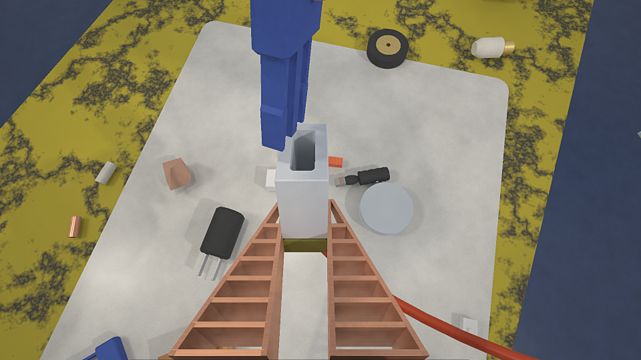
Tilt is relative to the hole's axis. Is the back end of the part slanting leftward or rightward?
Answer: It slants rightward.
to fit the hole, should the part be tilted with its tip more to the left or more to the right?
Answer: right
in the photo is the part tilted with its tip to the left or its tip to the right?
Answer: left
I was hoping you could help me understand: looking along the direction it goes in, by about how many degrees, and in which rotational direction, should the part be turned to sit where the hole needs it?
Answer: 19° counterclockwise
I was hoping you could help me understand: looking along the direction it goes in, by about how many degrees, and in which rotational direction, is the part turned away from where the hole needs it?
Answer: 19° clockwise
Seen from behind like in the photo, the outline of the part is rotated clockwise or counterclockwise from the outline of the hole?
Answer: clockwise
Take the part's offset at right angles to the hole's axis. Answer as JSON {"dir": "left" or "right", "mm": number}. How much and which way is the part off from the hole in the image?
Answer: {"dir": "left", "mm": 5.9}
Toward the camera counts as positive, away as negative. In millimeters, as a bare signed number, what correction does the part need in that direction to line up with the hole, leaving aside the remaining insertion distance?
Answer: 0.9
